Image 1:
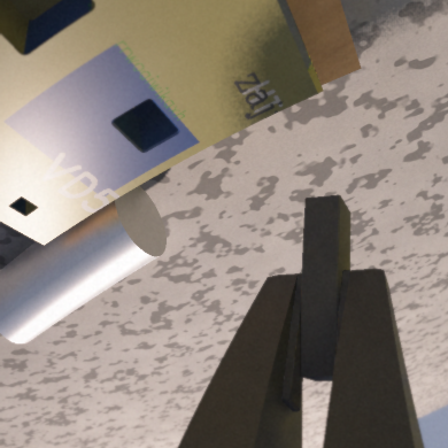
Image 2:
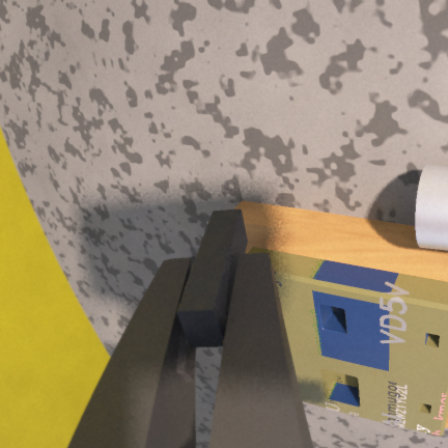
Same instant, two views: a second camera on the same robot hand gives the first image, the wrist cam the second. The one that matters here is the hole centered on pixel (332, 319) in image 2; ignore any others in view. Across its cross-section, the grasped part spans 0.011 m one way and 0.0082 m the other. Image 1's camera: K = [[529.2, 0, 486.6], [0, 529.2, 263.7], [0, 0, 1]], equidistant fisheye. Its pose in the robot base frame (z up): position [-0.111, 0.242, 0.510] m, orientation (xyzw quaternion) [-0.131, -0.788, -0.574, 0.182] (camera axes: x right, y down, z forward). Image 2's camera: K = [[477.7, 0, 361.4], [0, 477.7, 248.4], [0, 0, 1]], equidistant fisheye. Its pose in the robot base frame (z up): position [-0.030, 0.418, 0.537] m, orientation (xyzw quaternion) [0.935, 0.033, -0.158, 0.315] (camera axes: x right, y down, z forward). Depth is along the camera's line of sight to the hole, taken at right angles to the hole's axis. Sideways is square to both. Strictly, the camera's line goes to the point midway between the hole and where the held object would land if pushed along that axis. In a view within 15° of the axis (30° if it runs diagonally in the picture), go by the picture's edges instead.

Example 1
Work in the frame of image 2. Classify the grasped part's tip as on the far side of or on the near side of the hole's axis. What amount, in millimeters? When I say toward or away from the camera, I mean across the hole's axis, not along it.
Near side, 20 mm
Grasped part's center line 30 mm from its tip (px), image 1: (326, 337)
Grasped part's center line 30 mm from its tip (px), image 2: (209, 301)
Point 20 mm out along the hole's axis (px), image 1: (160, 218)
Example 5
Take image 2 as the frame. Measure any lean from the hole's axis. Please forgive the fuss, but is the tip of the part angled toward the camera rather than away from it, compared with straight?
No
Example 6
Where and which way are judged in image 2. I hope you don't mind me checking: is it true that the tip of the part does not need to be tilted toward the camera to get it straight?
No
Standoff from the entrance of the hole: 10 mm
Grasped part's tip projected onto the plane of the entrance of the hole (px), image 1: (315, 170)
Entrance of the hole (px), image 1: (146, 127)
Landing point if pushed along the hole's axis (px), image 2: (248, 206)
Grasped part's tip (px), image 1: (328, 206)
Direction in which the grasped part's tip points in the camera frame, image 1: [-0.07, -0.95, 0.30]
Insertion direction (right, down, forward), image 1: [-0.44, -0.86, 0.28]
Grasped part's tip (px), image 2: (230, 227)
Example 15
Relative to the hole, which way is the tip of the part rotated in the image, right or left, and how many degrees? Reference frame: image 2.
Left, 18 degrees
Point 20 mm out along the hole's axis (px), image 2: (308, 366)
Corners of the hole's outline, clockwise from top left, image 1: (111, 122), (150, 98), (179, 132), (143, 152)
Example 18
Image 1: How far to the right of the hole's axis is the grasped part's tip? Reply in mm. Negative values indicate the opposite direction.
32
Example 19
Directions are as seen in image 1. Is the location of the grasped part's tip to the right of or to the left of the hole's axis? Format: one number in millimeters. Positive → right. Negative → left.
32
